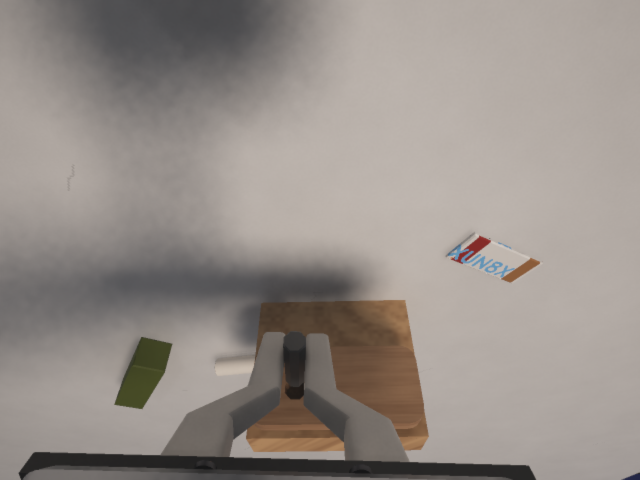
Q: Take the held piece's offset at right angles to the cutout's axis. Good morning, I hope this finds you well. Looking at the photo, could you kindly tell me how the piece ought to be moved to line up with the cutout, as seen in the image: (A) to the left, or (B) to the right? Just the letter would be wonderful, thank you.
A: A
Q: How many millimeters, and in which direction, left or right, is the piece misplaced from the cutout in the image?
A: 0.7 mm, right
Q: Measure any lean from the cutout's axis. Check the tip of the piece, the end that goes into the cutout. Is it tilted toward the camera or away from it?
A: Away from it
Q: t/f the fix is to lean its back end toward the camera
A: false
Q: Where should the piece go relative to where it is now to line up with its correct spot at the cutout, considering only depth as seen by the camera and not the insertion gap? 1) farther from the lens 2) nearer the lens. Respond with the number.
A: 2
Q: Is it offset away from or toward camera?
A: Away
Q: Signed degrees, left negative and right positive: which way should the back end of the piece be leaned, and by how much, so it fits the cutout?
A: -3°
